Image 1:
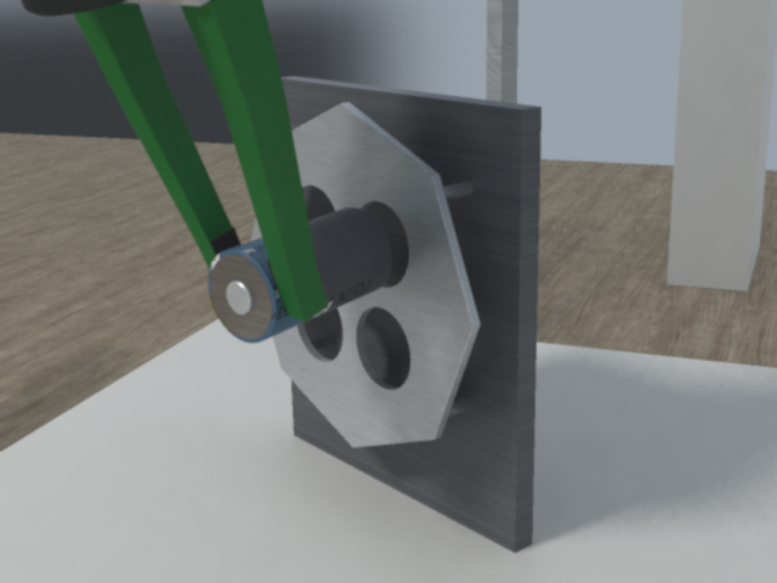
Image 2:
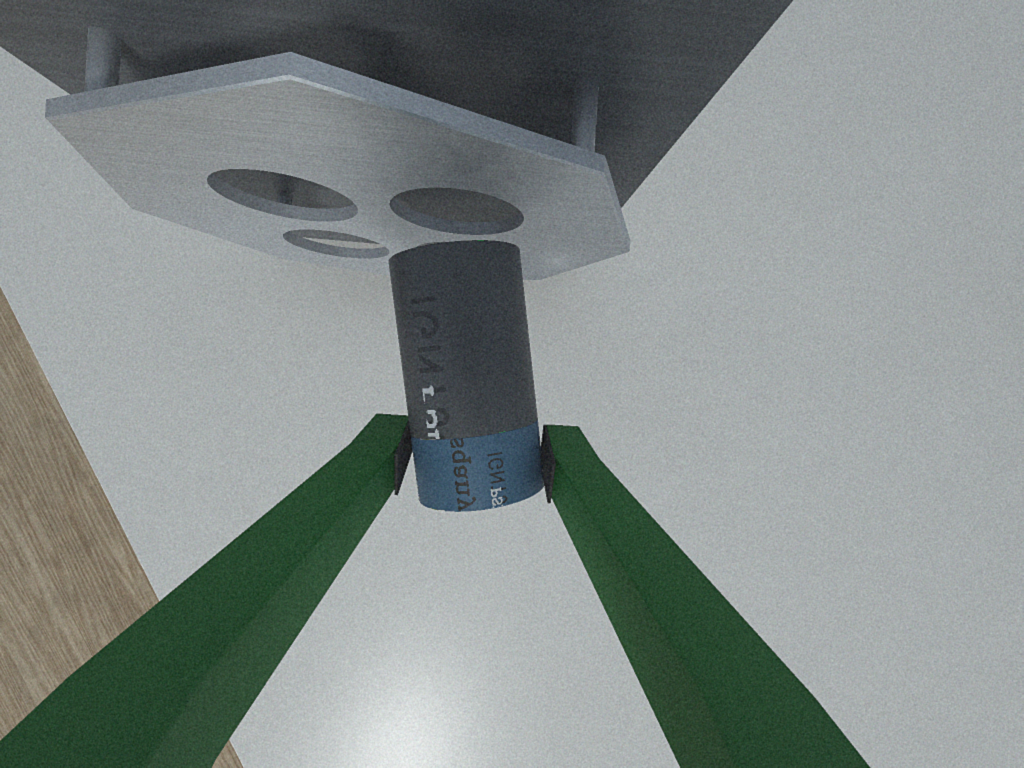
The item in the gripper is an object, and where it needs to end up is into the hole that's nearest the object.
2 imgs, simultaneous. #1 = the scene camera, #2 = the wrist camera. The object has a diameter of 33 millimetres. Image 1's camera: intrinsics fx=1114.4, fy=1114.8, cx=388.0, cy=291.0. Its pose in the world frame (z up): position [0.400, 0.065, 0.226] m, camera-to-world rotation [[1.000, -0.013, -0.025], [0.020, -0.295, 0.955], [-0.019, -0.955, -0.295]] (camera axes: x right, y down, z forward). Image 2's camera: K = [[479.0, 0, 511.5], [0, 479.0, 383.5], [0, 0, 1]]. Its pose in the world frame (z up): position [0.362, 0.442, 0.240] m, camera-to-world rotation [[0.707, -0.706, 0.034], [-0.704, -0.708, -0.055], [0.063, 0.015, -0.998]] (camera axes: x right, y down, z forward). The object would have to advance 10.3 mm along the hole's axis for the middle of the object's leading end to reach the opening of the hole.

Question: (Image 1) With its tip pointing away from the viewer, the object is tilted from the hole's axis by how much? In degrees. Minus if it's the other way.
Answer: 9

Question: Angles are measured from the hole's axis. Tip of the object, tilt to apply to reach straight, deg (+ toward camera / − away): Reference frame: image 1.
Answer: 9°

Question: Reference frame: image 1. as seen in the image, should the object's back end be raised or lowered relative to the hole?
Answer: it should be raised.

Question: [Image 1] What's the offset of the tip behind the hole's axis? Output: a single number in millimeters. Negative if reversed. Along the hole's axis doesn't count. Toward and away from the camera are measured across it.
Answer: 0.1

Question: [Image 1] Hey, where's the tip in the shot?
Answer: (359, 249)

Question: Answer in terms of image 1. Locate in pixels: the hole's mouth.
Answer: (380, 244)

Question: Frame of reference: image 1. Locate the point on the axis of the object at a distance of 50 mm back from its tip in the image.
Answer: (263, 287)

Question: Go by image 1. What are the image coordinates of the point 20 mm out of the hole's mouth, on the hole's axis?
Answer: (338, 254)

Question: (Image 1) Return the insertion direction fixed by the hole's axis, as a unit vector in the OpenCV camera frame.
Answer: [0.77, -0.20, 0.61]

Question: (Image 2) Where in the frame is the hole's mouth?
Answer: (457, 214)

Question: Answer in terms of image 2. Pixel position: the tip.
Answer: (454, 255)

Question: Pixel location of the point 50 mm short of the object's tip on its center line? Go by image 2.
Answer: (477, 449)

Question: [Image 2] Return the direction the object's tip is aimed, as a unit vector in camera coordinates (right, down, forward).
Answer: [-0.11, -0.99, -0.07]

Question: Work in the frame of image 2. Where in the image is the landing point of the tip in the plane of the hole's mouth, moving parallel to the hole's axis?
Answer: (457, 214)

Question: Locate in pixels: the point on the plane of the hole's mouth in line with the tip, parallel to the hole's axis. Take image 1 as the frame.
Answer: (380, 245)

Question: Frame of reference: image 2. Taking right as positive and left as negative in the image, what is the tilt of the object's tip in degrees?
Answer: -11°

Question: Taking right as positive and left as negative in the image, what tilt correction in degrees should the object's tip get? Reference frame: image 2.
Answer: 11°
